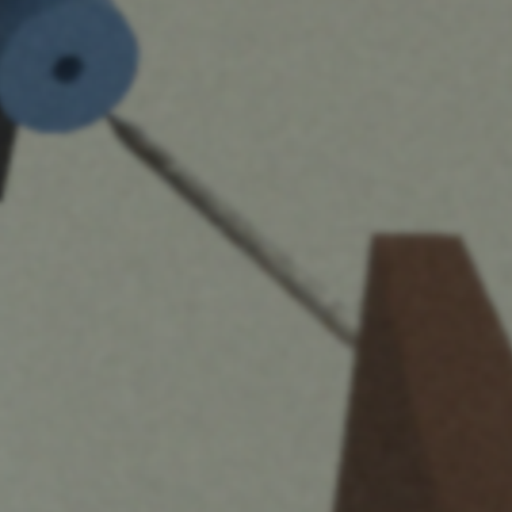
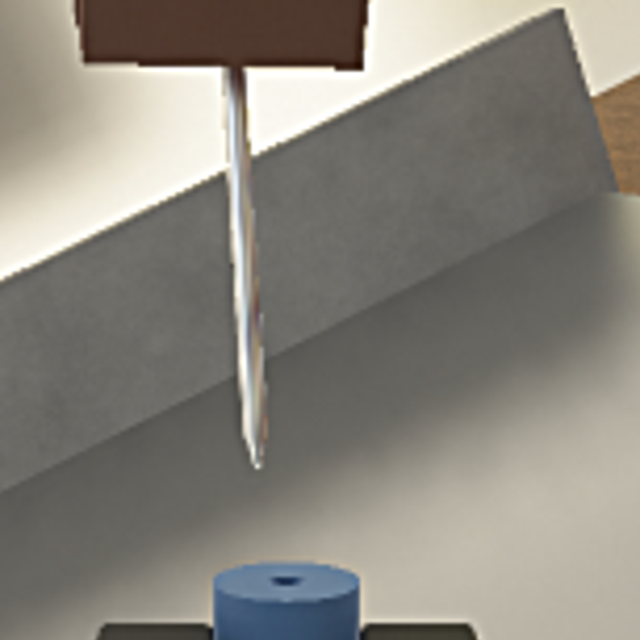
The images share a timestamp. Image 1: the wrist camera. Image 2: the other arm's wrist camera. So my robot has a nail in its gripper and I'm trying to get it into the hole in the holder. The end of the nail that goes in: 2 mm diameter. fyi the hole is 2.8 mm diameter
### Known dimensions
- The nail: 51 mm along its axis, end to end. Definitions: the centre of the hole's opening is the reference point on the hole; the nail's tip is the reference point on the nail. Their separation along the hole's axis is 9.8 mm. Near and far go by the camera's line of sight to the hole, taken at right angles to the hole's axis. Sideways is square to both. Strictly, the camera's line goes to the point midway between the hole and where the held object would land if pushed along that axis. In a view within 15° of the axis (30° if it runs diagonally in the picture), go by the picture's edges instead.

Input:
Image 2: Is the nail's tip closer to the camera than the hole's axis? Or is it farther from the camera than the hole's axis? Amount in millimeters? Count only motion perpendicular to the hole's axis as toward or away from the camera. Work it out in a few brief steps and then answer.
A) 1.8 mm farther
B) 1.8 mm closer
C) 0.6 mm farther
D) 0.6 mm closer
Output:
Image 2: tip at (257, 469), hole at (286, 580)
Image 1: tip at (105, 113), hole at (67, 69)
Let g be the gap along the axis, d the offset away from image 2's camera, and s the offset to the right in image 2
s ≈ -2.4 mm
In image 2 it looks 9.3 mm out along the axis: 0.96 g + 0.27 d = 9.3
In image 1 it looks 0.9 mm across the axis (right is positive): 0.81 d - 0.58 s = 0.9
Solving: g = 9.9 mm, d = -0.6 mm
So: D
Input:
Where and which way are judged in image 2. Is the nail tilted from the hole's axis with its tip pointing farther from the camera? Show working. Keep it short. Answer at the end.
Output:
If it were straight, the nail would be seen about 78° from end-on
It's seen about 94° from end-on
Its rear end leans 94 - 78 = 16° farther from the camera, so its tip points closer to the camera
So: No
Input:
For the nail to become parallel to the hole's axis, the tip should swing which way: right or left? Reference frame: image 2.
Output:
Left
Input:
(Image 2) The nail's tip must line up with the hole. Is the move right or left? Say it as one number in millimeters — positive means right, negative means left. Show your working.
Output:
Tip at (257, 469), hole at (286, 580)
Gap along the axis ≈ 9.8 mm
Pushed straight in, it lands at (258, 582)
Its miss has a component of 28.0 px left
Scale that way ≈ 11.57 px/mm
Offset = 28.0 / 11.57 = 2.4 mm
So: 2.4
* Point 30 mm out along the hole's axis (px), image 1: (210, 323)
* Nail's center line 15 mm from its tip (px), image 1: (231, 224)
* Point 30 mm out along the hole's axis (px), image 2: (286, 216)
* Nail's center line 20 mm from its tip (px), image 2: (242, 224)
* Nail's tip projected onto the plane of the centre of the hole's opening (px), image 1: (65, 43)
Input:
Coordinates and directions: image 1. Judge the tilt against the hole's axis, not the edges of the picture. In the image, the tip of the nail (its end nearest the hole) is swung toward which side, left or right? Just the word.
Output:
left
